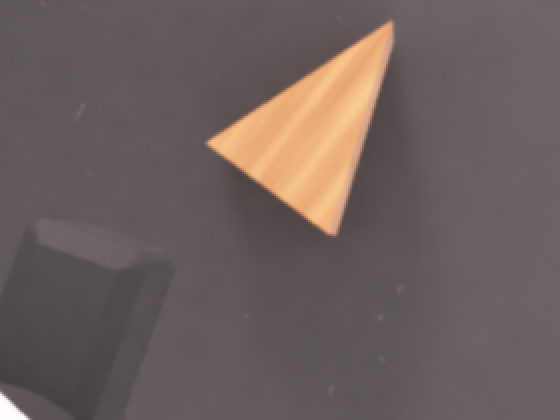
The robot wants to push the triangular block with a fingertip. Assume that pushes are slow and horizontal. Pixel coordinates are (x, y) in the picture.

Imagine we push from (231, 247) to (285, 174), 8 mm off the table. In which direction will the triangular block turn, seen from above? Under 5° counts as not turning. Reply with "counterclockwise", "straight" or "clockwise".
straight
